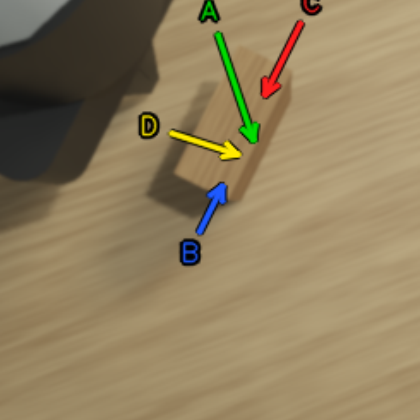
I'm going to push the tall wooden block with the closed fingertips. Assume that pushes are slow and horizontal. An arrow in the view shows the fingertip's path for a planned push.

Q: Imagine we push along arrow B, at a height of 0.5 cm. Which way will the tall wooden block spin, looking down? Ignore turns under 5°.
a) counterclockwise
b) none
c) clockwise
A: b
